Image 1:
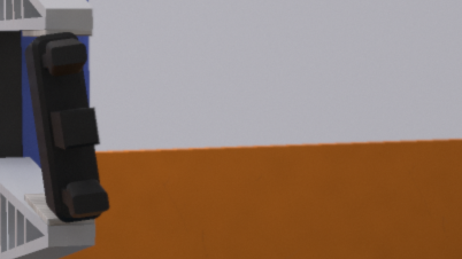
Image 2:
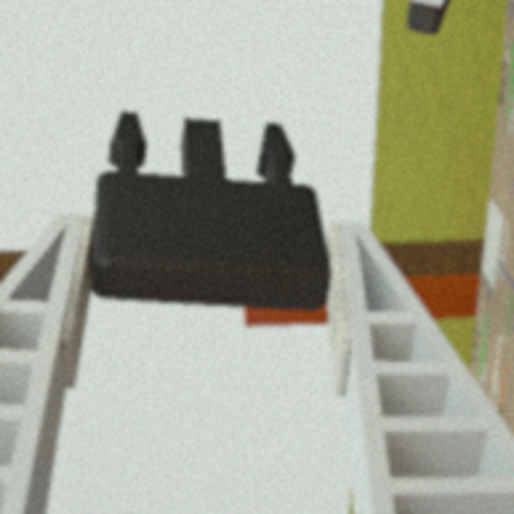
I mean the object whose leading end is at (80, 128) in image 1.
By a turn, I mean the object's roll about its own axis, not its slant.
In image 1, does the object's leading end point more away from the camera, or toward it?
toward
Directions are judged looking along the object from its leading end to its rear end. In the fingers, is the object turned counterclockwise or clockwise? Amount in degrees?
7 degrees counterclockwise
